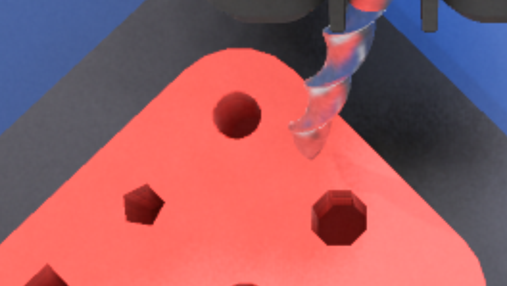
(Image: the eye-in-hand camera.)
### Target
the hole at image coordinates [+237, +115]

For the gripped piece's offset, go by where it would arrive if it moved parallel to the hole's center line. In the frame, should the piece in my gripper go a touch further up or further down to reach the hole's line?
up
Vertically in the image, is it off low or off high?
Low
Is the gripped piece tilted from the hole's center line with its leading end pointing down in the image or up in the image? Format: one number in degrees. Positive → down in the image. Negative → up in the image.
12
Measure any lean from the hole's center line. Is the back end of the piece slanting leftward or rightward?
It slants rightward.
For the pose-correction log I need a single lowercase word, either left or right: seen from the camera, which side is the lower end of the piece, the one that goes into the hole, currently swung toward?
left
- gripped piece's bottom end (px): (303, 141)
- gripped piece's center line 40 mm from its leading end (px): (359, 8)
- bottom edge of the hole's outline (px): (236, 138)
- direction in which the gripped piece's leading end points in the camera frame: [-0.21, 0.36, 0.91]
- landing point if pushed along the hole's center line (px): (305, 147)
